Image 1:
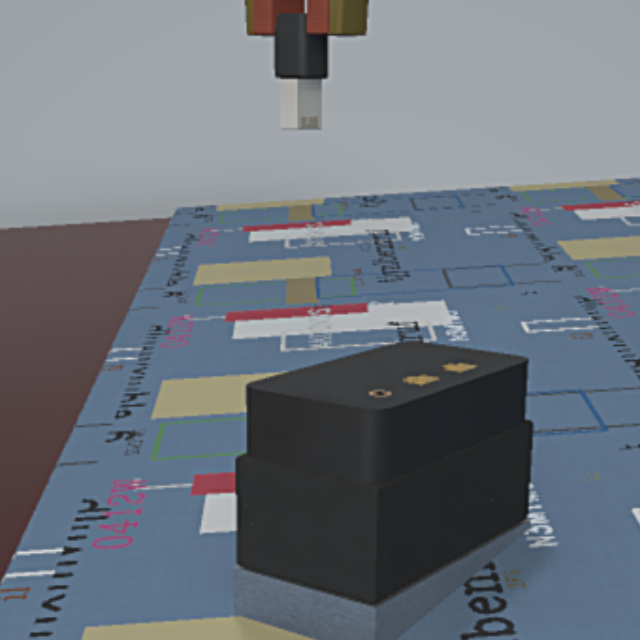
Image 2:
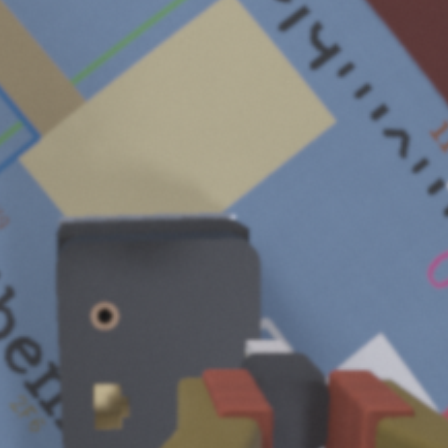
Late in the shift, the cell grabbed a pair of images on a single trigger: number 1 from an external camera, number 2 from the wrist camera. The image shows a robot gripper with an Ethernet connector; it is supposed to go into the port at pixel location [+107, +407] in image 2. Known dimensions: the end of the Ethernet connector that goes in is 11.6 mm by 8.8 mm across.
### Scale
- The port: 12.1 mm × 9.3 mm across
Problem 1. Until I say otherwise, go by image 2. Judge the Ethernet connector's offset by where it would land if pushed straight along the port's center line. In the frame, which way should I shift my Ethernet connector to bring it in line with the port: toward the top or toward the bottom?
bottom

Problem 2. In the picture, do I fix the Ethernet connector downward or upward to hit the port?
Fix it downward in the picture.

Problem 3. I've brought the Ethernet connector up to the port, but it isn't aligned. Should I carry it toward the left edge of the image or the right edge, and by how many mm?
The left edge, 28.7 mm

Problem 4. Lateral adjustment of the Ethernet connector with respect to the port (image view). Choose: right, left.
Left

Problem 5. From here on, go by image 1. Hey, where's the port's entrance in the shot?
(422, 379)

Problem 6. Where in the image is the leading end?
(301, 129)

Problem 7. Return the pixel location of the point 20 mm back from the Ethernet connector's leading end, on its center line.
(301, 60)

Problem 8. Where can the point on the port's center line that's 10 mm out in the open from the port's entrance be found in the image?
(423, 349)

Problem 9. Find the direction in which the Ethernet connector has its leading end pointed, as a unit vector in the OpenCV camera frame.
[-0.02, 0.96, 0.27]

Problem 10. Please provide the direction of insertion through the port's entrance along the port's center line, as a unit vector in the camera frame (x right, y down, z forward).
[-0.02, 0.96, 0.27]

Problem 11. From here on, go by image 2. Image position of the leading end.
(262, 370)

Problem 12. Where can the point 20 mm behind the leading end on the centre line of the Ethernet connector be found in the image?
(280, 396)

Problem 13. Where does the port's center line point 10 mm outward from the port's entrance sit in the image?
(107, 417)

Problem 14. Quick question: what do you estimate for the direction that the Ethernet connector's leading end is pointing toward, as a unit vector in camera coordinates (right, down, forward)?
[0.00, -0.23, 0.97]

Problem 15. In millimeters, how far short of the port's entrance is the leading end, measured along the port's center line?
78.3 mm

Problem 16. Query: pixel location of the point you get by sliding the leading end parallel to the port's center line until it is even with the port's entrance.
(217, 304)

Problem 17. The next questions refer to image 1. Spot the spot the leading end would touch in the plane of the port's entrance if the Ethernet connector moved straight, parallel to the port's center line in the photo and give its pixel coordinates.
(299, 381)

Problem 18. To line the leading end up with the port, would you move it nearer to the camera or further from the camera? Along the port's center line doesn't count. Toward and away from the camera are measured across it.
Further
